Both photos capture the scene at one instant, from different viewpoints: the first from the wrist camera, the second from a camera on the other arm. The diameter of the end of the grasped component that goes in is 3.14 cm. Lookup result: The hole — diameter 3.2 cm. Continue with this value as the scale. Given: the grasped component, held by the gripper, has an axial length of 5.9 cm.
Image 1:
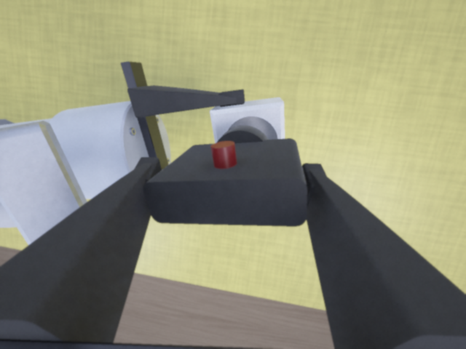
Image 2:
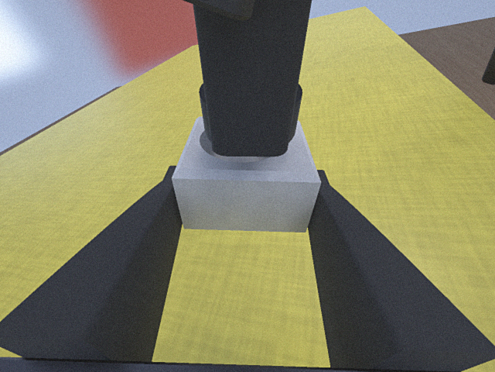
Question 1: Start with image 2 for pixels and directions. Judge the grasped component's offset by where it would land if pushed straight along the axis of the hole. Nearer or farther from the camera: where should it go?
farther
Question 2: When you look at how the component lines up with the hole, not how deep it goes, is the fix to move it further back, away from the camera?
Yes
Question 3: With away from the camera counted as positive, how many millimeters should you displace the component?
4.0 mm
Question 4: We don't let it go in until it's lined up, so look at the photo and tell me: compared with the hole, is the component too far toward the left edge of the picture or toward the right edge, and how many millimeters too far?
Toward the right edge, 2.9 mm
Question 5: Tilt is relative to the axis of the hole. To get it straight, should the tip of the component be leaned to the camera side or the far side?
Lean it 5° to the camera side.
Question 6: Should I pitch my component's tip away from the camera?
No.
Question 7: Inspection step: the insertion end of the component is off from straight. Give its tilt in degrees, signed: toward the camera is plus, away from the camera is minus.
-5°
